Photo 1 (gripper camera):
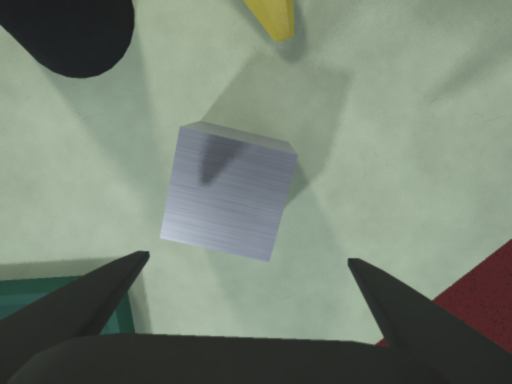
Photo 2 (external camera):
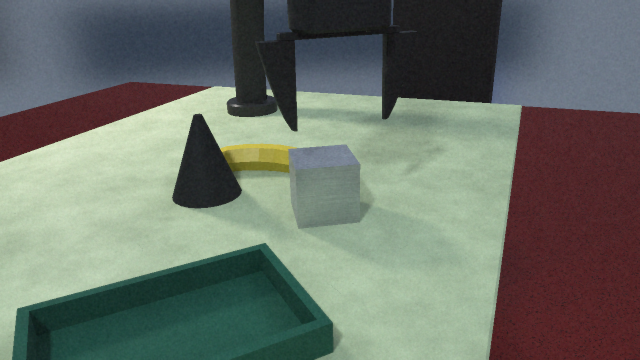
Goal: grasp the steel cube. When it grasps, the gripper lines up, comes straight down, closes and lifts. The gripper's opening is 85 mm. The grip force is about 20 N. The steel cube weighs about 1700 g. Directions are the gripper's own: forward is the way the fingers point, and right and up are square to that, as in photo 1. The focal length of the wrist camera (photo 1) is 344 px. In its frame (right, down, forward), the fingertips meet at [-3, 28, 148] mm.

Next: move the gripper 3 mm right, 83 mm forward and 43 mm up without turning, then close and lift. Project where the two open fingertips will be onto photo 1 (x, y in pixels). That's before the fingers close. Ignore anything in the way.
[191, 135] and [326, 140]

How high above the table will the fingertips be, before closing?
11 mm

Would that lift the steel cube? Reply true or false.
false

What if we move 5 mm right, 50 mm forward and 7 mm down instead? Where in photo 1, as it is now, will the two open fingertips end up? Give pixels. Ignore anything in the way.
[186, 229] and [333, 234]

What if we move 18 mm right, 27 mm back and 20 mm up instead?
[175, 235] and [426, 244]
